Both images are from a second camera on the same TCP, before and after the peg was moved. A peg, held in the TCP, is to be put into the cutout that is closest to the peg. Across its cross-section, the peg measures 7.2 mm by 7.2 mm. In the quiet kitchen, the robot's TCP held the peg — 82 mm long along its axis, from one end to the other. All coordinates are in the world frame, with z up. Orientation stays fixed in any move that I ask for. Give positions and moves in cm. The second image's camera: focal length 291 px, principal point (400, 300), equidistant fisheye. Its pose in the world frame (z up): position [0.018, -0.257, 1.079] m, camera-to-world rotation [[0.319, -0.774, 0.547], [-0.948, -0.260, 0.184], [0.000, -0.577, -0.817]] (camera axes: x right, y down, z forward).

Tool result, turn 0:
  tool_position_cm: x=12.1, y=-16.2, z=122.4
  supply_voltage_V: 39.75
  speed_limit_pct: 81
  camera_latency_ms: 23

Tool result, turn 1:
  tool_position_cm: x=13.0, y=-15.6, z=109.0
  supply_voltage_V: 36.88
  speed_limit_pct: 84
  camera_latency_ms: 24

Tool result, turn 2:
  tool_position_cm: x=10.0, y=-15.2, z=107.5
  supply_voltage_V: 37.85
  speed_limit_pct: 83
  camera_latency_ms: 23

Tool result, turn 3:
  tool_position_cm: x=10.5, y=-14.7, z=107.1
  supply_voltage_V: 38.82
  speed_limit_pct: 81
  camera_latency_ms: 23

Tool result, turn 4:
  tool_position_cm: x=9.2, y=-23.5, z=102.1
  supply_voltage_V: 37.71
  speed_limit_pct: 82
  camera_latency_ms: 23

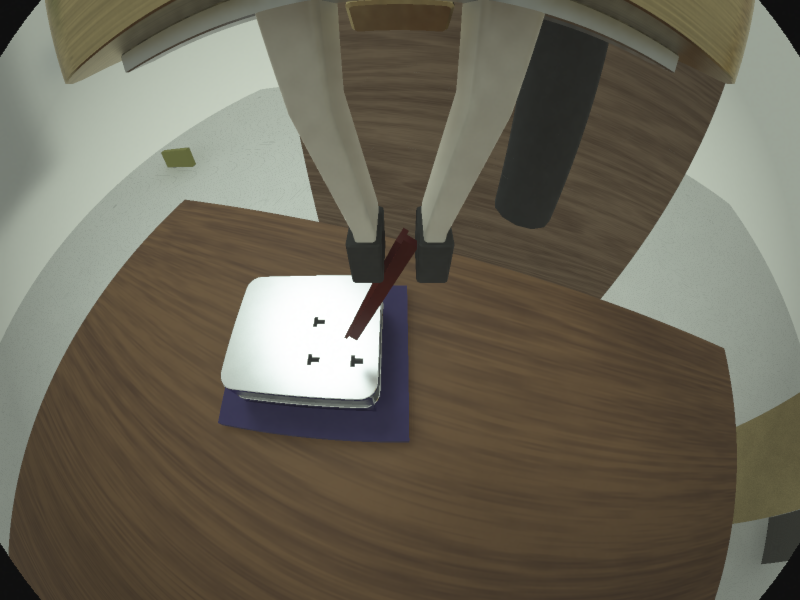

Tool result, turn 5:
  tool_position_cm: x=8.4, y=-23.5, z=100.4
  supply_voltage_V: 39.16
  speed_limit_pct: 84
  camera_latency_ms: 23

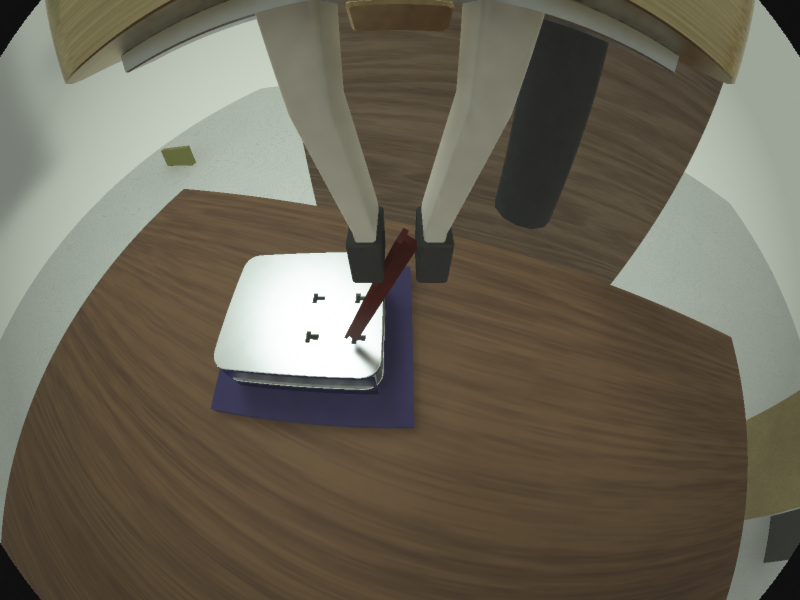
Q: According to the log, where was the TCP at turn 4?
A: x=9.2, y=-23.5, z=102.1
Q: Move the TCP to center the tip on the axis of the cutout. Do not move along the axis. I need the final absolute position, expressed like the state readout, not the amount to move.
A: x=8.7, y=-23.6, z=100.4
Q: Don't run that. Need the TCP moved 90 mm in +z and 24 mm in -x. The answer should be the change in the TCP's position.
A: x=-2.4, y=0.0, z=9.0
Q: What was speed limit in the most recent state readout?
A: 84%
